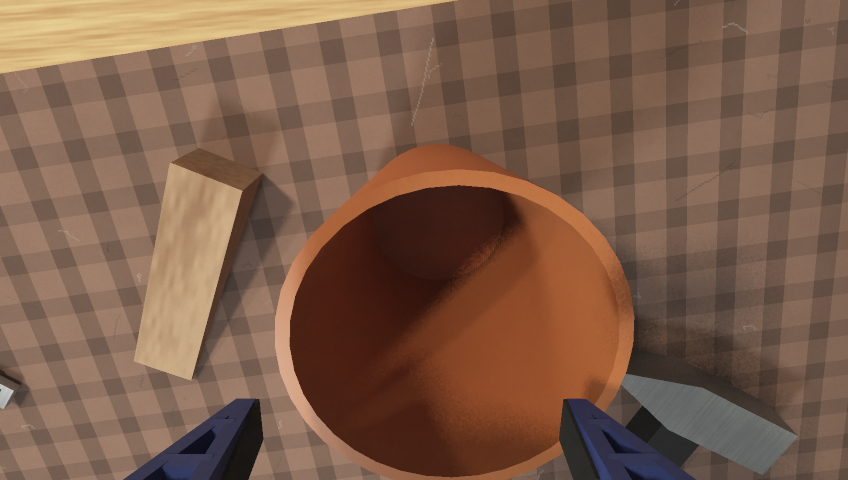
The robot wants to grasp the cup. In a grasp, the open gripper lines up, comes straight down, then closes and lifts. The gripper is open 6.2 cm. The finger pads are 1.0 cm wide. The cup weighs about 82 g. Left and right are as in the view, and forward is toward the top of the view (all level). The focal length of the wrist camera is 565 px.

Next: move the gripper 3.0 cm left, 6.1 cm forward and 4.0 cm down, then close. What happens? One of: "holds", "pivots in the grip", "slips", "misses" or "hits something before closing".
misses

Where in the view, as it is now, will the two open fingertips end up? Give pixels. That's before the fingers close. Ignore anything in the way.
(153, 98) and (417, 101)

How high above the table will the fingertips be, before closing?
8.5 cm

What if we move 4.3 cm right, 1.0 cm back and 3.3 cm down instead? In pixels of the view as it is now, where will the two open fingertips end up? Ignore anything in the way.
(457, 370) and (685, 370)

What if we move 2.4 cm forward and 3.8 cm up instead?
(167, 451) and (647, 451)
